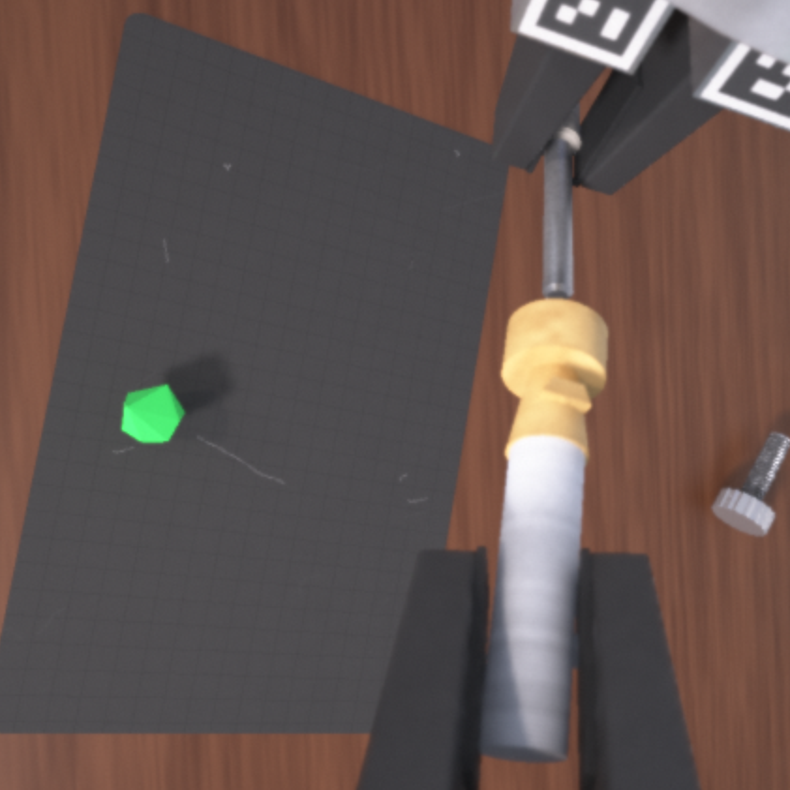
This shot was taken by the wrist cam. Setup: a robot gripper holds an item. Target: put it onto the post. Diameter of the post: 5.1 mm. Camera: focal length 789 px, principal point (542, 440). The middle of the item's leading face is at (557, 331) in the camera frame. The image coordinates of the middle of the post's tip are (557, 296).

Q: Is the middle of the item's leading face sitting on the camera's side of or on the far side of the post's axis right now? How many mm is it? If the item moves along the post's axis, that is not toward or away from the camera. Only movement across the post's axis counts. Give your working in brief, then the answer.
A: Leading end at (557, 331), post at (557, 296)
Gap along the axis ≈ 12.5 mm
Pushed straight on, it lands at (557, 264)
Its miss has a component of 32.3 px towards the camera
Scale that way ≈ 3.79 px/mm
Offset = 32.3 / 3.79 = 8.5 mm
Final answer: 8.5 mm to the camera's side

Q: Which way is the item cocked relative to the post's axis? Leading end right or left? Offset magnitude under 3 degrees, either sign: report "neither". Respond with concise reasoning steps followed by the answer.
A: Leading end at (557, 331)
50 mm back along its center line: (529, 664)
If it were straight, that would be at (556, 673)
The difference has a component of 26.0 px left
At about 8.31 px/mm, that's 26.0 / 8.31 = 3.1 mm
Its rear end leans asin(3.1 / 50) = 4° that way, so its leading end points right
Final answer: right

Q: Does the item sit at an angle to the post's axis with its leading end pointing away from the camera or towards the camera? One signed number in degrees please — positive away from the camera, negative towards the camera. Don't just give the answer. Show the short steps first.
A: If it were straight, the item would be seen about 57° from end-on
It's seen about 51° from end-on
Its rear end leans 57 - 51 = 6° towards the camera, so its leading end points away from the camera
Final answer: 6

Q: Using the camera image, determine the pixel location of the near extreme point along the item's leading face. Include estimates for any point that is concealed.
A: (558, 297)

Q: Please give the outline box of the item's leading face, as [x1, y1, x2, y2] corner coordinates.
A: [507, 297, 607, 360]

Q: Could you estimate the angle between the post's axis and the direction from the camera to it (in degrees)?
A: 54

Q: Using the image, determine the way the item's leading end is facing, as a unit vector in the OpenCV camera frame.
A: [0.08, -0.86, 0.51]

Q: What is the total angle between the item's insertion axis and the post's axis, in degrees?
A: 6
